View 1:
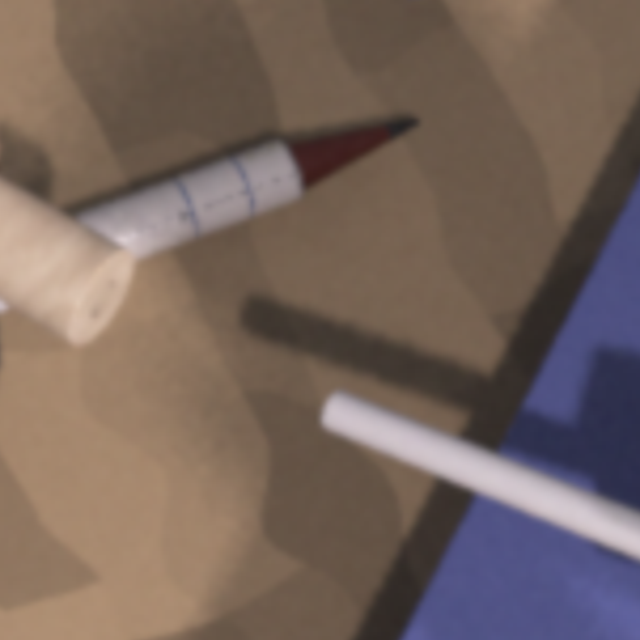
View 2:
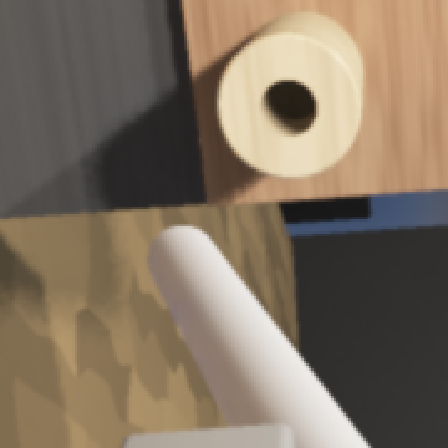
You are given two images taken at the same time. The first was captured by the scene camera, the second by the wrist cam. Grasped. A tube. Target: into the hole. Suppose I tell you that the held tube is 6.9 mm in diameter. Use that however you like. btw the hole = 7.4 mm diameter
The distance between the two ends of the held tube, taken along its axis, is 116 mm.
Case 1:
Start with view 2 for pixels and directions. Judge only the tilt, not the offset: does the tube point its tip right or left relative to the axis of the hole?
Left
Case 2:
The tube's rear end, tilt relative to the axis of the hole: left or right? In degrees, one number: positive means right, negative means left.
16
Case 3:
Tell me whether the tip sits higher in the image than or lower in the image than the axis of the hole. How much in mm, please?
Lower, 9 mm
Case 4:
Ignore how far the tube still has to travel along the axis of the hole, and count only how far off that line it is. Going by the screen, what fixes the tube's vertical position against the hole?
Bring it higher
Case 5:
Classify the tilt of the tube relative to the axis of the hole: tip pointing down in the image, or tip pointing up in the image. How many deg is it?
Down, 1°
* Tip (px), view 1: [334, 410]
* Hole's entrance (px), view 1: [103, 298]
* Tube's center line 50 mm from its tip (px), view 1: [587, 513]
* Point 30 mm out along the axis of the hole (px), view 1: [249, 385]
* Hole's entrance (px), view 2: [288, 108]
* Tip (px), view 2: [181, 259]
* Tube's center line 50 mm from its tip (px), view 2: [286, 423]
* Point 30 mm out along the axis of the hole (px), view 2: [271, 148]
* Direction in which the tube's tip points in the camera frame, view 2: [-0.32, -0.30, 0.90]
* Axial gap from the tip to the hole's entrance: 42 mm
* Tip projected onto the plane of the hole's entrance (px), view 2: [225, 179]
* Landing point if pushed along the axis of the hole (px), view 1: [134, 292]
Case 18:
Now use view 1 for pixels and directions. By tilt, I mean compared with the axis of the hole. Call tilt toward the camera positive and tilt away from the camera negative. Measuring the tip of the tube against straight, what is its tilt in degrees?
-14°
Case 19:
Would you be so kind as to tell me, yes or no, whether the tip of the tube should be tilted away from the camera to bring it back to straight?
No
